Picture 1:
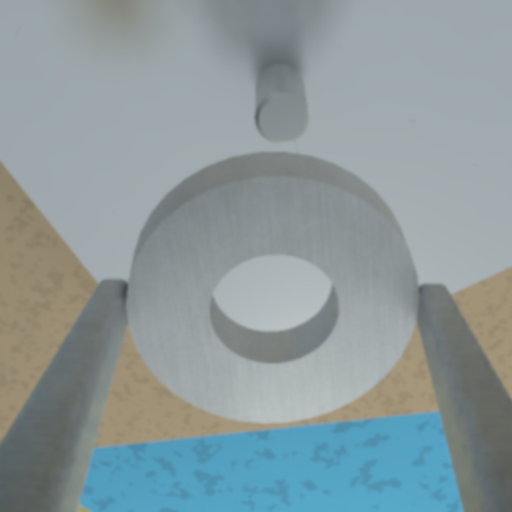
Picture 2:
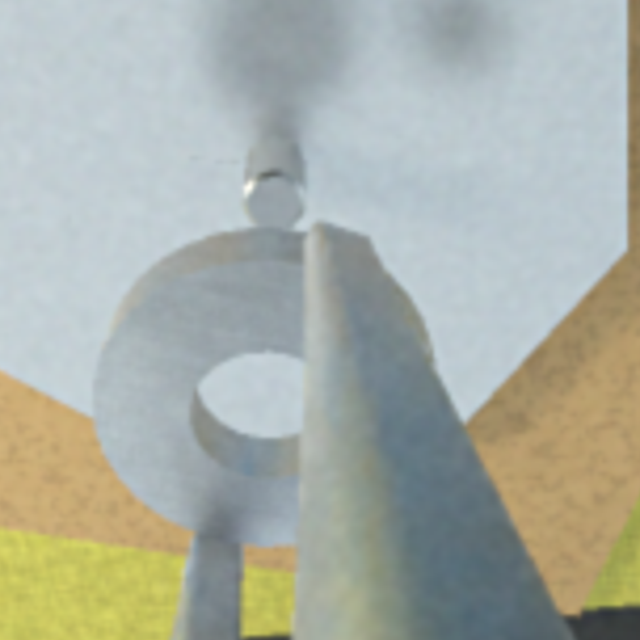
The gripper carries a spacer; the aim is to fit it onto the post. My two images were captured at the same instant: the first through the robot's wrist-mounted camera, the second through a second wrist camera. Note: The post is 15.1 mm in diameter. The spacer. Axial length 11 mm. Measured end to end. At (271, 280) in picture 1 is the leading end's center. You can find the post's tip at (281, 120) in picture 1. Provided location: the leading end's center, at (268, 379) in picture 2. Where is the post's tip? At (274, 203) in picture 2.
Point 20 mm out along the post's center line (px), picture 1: (283, 147)
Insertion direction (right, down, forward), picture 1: [-0.03, -0.55, 0.84]
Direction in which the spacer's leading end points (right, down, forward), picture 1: [-0.07, -0.55, 0.83]
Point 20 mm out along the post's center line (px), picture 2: (273, 238)
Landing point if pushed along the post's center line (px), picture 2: (274, 188)
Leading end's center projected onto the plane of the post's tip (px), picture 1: (268, 123)
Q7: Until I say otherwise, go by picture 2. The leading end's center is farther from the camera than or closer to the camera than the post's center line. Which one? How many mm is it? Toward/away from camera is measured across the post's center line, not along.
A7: Closer, 3.8 mm
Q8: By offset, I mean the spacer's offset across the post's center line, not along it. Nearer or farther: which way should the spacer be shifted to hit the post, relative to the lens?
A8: Farther
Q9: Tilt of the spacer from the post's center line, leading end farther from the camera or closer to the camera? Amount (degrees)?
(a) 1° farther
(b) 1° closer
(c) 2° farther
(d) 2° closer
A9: d
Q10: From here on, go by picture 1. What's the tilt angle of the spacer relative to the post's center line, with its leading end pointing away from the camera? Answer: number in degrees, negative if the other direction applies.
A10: 0
